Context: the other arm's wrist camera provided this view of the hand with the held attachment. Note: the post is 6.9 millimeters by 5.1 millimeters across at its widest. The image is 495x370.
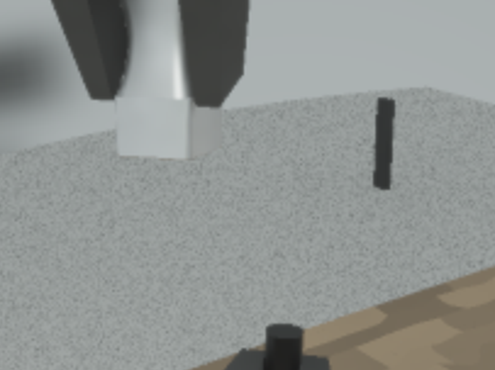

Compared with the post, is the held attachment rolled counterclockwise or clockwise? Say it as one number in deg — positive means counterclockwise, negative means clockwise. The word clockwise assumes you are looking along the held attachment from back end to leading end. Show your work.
Across its leading end, its midline runs from (134, 149) to (207, 154)
Matched to the post, that would run from (129, 151) to (211, 151)
So it's rolled about 17° clockwise
=> -17
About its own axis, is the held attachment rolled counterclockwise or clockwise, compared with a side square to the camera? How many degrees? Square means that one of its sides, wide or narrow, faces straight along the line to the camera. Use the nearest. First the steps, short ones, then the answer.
Across its leading end, its midline runs from (134, 149) to (207, 154)
Square to the camera, that would run from (128, 153) to (212, 149)
So it's rolled about 30° clockwise
=> Clockwise, 30 degrees
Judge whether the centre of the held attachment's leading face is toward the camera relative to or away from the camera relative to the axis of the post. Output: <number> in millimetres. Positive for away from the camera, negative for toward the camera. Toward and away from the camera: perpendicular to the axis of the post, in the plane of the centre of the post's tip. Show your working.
Leading end at (170, 151), post at (285, 330)
Gap along the axis ≈ 25.9 mm
Pushed straight on, it lands at (171, 270)
Its miss has a component of 58.6 px away from the camera
Scale that way ≈ 2.46 px/mm
Offset = 58.6 / 2.46 = 23.8 mm
=> 23.8
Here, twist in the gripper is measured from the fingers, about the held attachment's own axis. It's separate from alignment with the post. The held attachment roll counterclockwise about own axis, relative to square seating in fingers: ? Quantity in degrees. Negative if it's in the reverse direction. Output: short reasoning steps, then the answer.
Across its leading end, its midline runs from (134, 149) to (207, 154)
Square in the fingers, that would run from (133, 149) to (209, 153)
So it's rolled about 5° clockwise
=> -5
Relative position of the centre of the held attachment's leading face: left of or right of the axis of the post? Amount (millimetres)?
Left, 22.0 mm
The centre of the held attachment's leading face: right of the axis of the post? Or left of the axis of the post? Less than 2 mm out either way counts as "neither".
Left
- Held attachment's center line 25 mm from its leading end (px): (169, 22)
